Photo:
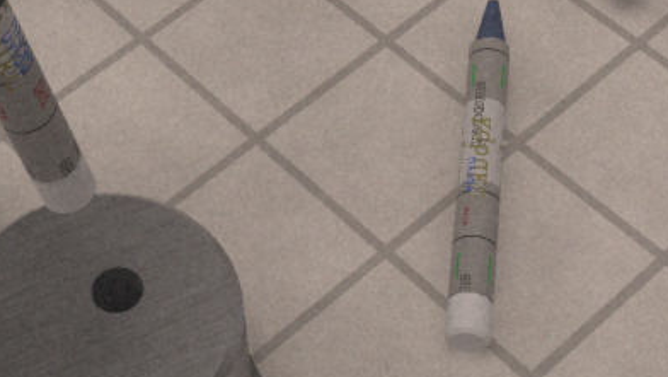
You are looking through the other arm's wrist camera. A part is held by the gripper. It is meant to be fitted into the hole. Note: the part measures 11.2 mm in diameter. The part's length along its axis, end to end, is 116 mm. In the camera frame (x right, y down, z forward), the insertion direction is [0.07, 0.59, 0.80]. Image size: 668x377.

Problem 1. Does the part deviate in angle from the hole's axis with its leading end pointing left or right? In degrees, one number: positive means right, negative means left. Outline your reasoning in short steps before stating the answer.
Leading end at (70, 193)
30 mm back along its center line: (22, 100)
If it were straight, that would be at (47, 102)
The difference has a component of 23.6 px left
At about 5.45 px/mm, that's 23.6 / 5.45 = 4.3 mm
Its top leans asin(4.3 / 30) = 8° that way, so its leading end points right
So: 8
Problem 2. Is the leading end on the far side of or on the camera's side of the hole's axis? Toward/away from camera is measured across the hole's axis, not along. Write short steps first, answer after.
Leading end at (70, 193), hole at (117, 290)
Gap along the axis ≈ 37.3 mm
Pushed straight in, it lands at (94, 288)
Its miss has a component of 7.2 px away from the camera
Scale that way ≈ 3.91 px/mm
Offset = 7.2 / 3.91 = 1.8 mm
So: Far side
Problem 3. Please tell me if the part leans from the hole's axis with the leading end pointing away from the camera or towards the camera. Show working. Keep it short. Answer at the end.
Leading end at (70, 193)
30 mm back along its center line: (22, 100)
If it were straight, that would be at (47, 102)
The difference has a component of 8.9 px away from the camera
At about 4.23 px/mm, that's 8.9 / 4.23 = 2.1 mm
Its top leans asin(2.1 / 30) = 4° that way, so its leading end points towards the camera
So: Towards
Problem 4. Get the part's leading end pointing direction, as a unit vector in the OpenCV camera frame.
[0.22, 0.61, 0.76]
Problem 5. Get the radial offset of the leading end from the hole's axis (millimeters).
5.0 mm
